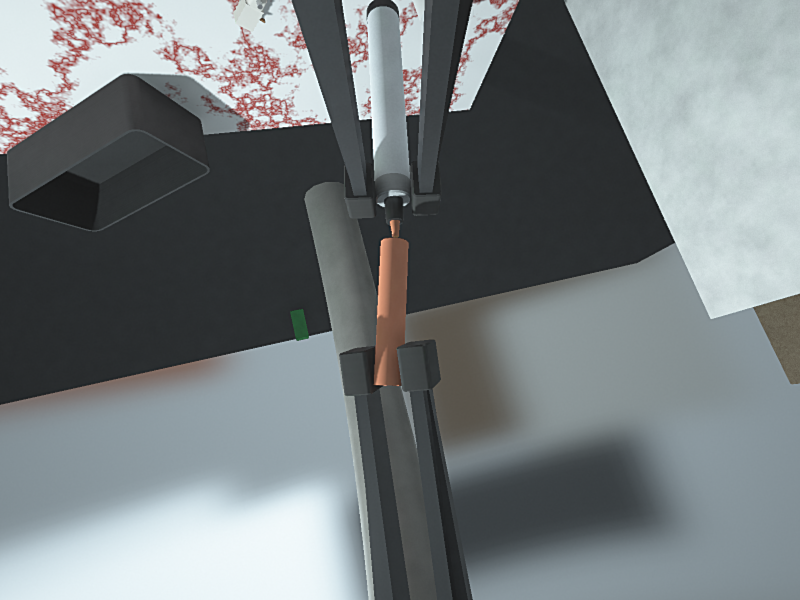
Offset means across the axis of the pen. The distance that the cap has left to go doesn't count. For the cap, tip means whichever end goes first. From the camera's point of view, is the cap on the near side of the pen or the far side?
The near side.

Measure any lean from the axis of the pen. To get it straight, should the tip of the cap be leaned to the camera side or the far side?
Lean it 2° to the far side.

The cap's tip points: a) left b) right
b

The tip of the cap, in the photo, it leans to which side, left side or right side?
right

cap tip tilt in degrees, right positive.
6
